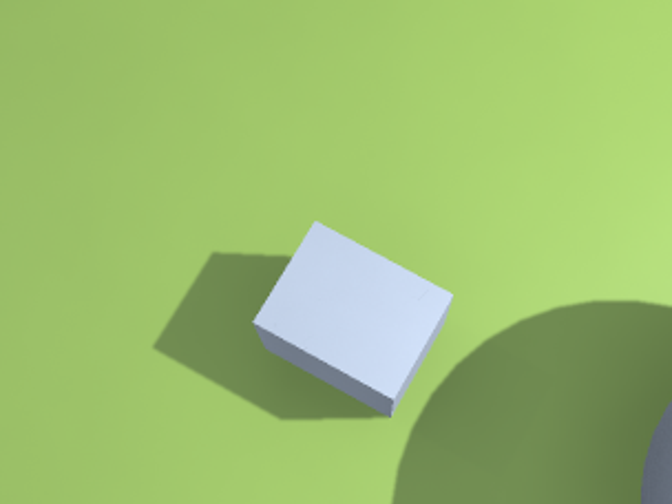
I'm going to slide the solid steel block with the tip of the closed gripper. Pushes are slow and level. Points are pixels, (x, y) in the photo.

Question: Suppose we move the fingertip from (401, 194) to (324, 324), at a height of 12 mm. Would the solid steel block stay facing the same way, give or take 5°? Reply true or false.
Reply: false
